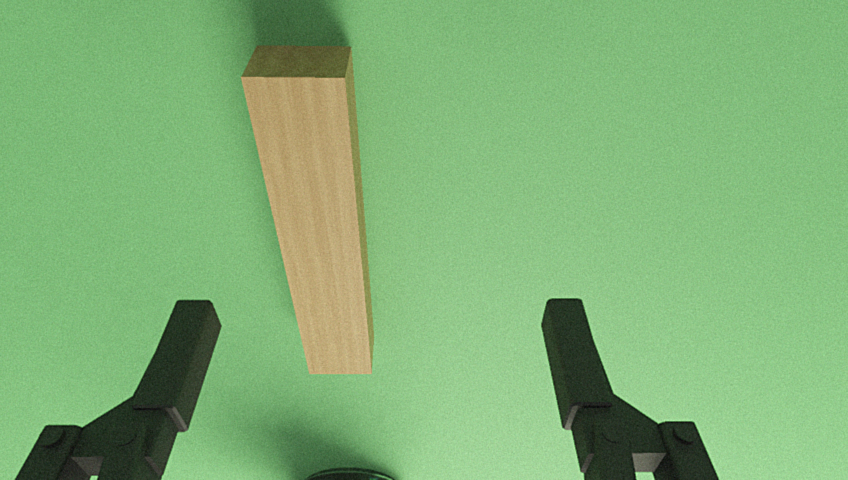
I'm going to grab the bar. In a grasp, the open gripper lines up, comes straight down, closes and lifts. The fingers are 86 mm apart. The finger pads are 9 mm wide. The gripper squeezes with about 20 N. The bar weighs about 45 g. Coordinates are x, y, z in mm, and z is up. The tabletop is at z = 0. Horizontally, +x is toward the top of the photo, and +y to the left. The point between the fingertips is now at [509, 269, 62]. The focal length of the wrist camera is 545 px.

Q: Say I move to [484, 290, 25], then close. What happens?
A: The fingers miss it, and close on air.
